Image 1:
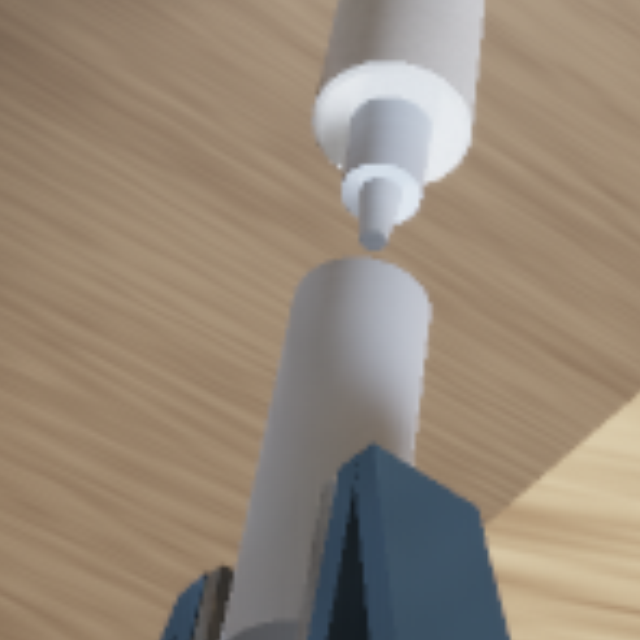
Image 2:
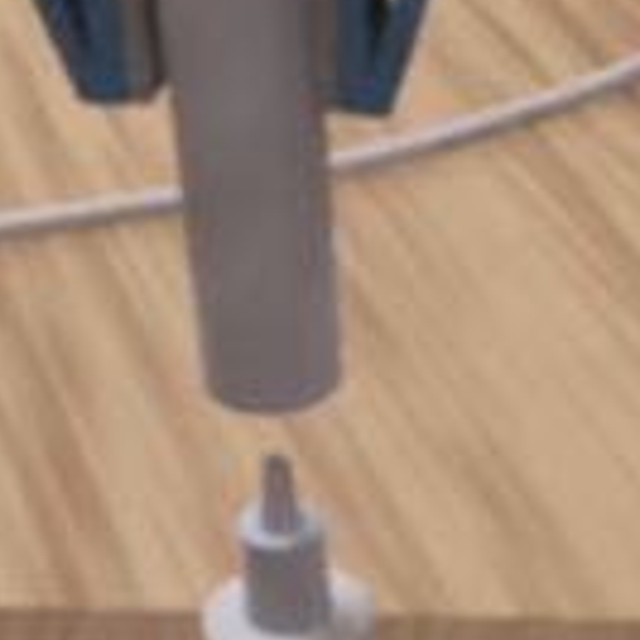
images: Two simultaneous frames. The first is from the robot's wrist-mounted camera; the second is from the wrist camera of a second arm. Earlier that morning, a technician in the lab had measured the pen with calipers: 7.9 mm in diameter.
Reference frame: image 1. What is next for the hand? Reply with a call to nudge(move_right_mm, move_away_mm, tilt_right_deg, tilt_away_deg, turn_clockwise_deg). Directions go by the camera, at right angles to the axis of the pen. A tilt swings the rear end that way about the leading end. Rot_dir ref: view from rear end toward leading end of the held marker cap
nudge(0.0, -0.3, 0, 0, 0)
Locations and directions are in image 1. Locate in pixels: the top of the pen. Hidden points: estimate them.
x=373, y=240
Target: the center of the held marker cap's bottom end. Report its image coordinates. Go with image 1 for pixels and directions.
x=361, y=306
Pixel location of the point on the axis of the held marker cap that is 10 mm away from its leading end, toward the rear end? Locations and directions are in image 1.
x=347, y=396
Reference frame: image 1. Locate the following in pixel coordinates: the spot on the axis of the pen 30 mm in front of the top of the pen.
x=327, y=521
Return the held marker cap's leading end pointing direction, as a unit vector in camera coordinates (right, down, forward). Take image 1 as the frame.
[0.01, -0.56, 0.83]
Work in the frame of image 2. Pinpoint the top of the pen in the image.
x=275, y=461
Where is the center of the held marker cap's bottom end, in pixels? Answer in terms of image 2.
x=272, y=380
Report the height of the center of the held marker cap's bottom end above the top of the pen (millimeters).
7.7
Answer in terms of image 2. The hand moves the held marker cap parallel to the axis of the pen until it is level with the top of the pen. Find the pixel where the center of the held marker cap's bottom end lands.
x=279, y=460
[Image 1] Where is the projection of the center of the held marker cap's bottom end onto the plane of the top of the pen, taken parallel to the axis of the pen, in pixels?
x=372, y=243
